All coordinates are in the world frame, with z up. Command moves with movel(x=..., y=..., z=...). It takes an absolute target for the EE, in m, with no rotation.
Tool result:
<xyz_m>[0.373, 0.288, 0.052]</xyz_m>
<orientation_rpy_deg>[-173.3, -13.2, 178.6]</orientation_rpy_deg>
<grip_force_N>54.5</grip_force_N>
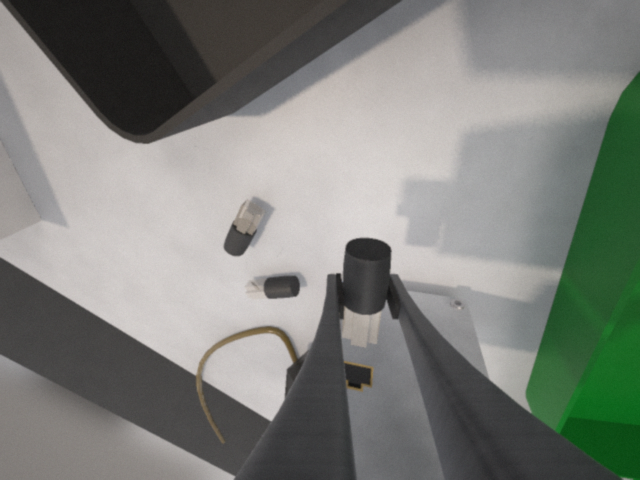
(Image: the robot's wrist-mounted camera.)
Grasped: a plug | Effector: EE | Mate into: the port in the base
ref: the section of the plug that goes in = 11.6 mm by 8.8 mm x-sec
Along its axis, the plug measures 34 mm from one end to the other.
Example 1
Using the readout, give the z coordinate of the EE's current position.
0.052
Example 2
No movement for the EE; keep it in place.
movel(x=0.373, y=0.288, z=0.052)
